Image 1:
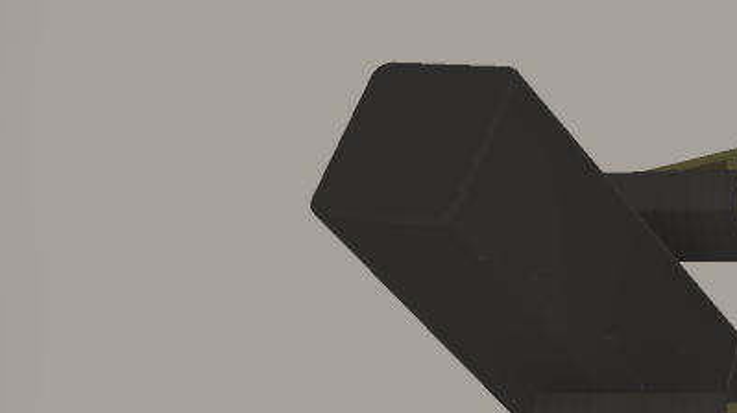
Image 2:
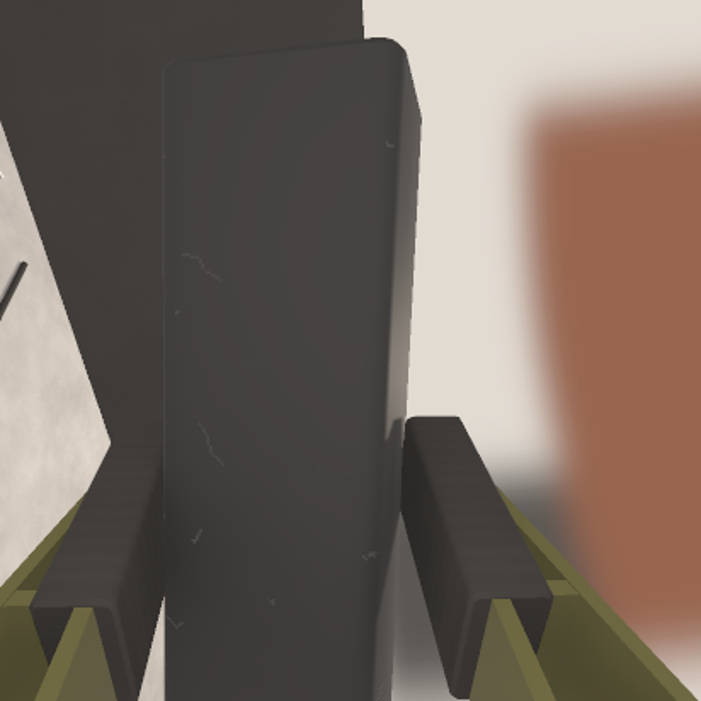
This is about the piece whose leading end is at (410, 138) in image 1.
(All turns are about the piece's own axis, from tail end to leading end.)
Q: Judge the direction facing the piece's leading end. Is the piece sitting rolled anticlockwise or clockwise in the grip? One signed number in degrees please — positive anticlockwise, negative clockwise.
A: -18
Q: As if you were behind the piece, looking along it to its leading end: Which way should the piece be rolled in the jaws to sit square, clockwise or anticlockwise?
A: Clockwise
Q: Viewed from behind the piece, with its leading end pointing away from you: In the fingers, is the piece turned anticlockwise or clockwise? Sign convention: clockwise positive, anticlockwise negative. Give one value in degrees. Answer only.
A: -18
